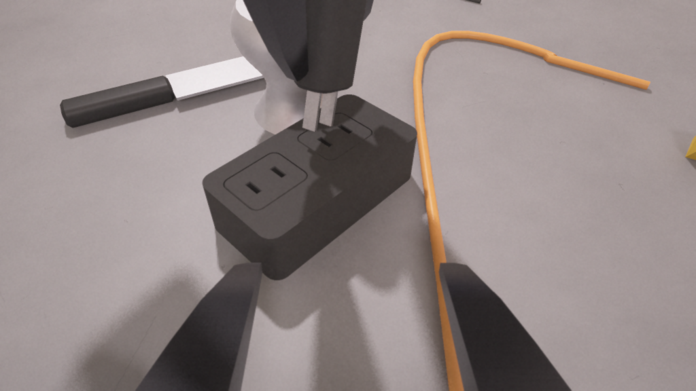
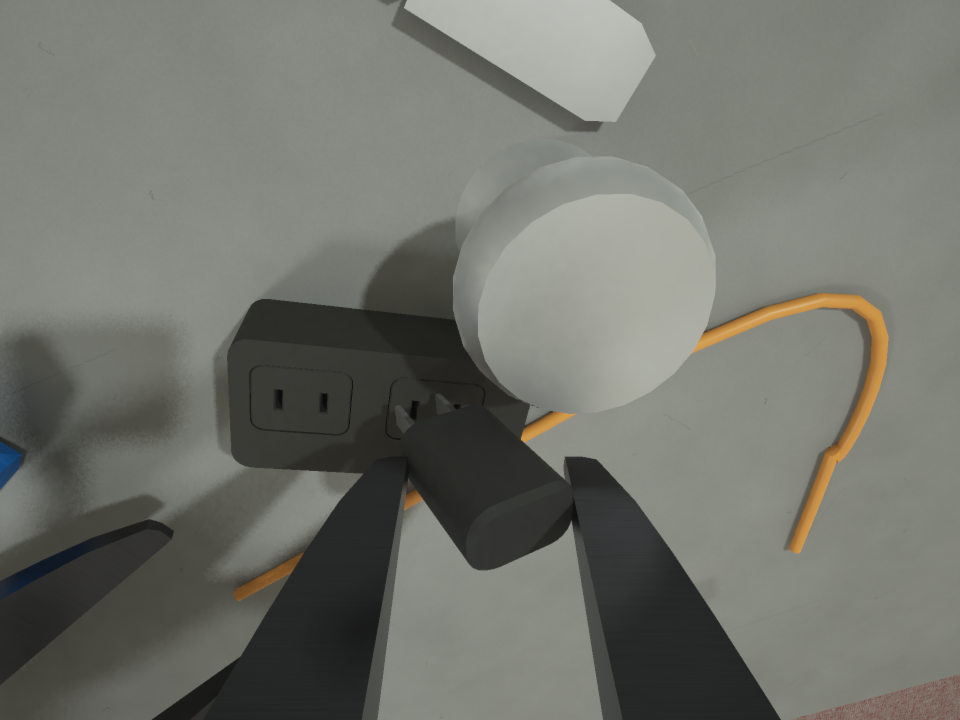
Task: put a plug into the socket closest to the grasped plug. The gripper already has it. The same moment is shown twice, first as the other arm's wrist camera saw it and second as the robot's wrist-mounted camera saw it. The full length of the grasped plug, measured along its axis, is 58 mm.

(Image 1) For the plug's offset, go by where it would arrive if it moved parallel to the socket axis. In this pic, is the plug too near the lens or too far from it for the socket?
Too near

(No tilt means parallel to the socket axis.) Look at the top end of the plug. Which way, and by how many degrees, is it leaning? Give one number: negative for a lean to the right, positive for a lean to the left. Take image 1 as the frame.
-9°

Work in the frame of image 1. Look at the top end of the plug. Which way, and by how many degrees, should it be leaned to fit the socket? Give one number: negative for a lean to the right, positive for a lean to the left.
+9°

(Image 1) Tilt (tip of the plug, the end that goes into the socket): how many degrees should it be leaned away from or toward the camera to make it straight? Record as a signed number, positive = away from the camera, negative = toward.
20°

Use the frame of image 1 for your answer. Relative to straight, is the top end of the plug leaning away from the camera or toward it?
It leans 20 degrees away from the camera.

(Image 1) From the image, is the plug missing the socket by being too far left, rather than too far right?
Yes
